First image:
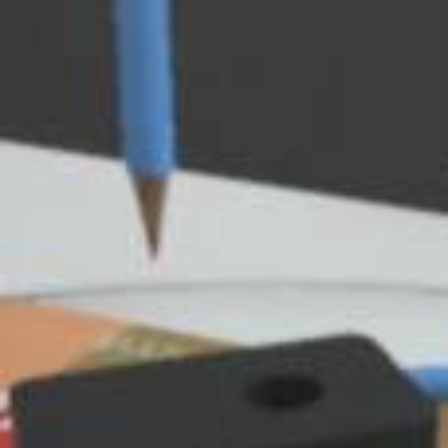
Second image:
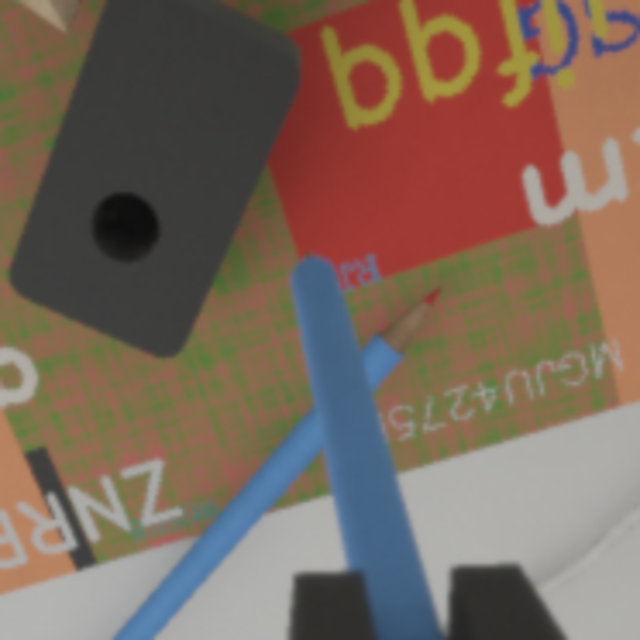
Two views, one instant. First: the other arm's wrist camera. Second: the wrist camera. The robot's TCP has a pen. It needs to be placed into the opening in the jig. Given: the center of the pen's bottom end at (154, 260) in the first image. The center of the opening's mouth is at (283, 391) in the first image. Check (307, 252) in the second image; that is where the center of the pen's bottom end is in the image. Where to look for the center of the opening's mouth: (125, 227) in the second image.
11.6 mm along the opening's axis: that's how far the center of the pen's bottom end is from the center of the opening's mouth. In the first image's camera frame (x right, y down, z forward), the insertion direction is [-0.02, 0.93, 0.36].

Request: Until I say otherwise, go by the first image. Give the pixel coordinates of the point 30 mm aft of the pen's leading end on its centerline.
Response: (144, 67)
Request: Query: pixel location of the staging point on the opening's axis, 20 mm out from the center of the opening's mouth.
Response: (279, 261)
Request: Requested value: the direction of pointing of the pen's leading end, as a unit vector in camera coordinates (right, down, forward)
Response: [-0.01, 0.96, 0.27]
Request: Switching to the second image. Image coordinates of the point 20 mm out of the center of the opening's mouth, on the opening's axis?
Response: (110, 255)
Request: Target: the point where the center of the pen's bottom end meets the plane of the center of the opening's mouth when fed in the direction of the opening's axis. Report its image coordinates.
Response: (307, 236)
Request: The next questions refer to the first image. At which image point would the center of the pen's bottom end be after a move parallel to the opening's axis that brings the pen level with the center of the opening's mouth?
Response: (158, 329)
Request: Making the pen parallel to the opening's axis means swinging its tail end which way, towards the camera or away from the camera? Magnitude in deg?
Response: towards, 5°
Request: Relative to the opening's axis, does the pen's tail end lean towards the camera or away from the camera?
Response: away
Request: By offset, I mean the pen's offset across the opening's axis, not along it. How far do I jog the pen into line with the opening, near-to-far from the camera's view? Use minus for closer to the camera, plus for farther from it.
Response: -25.9 mm
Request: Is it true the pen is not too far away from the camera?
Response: No
